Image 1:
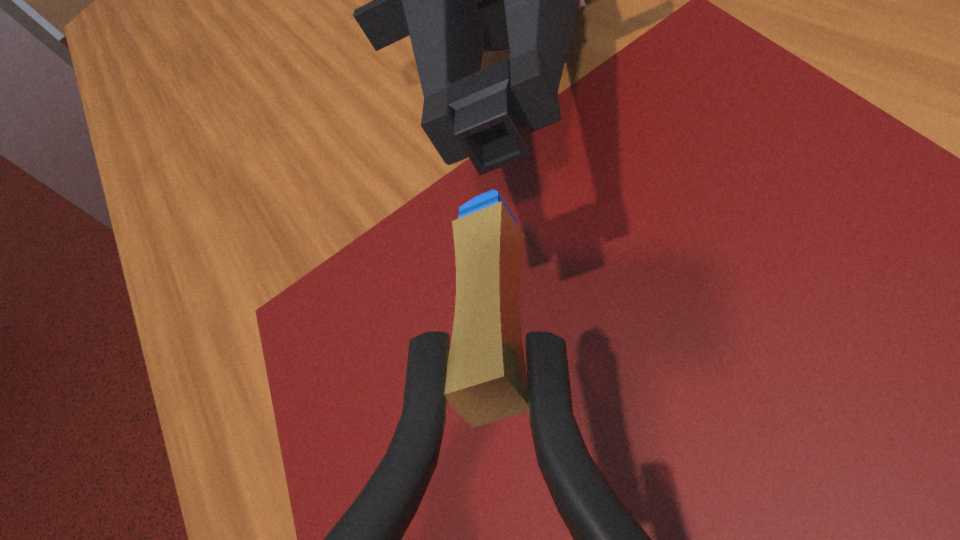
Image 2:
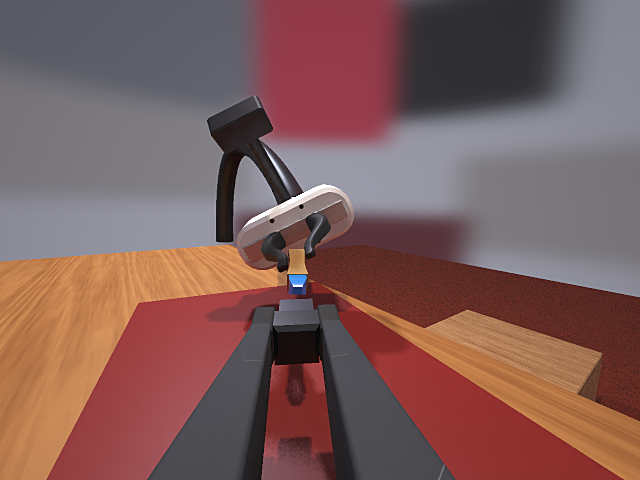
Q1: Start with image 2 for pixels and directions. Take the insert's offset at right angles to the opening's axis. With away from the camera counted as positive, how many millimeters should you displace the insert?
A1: 0.7 mm

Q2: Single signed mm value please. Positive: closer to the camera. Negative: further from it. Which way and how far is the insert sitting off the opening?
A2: 0.7

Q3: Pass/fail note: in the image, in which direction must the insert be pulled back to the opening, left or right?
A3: Left
